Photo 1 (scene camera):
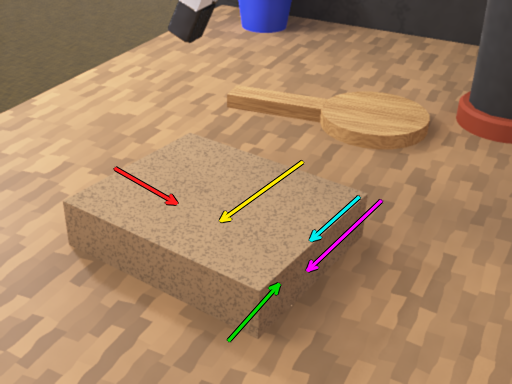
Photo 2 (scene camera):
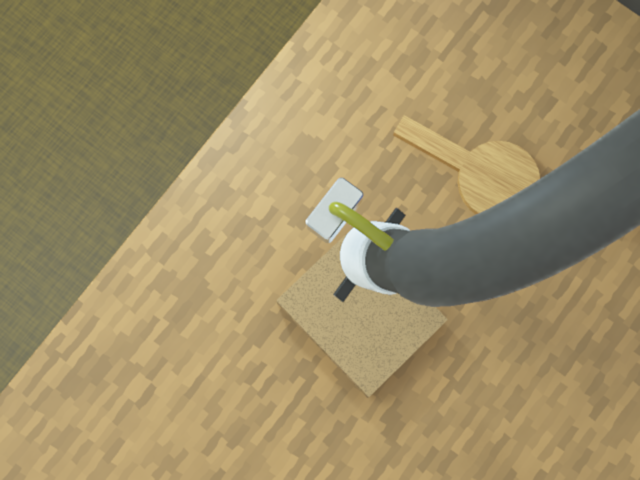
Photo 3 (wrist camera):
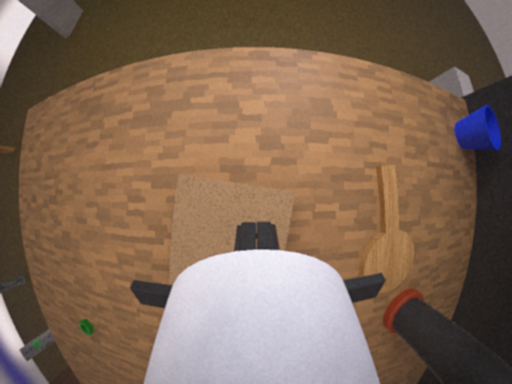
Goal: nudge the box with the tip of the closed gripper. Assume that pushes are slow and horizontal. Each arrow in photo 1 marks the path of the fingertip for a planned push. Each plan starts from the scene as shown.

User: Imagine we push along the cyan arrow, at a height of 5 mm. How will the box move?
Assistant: It slides, and turns clockwise by about 20° (seen from above).

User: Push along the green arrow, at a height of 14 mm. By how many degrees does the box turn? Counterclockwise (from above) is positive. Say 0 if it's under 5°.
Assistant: 17
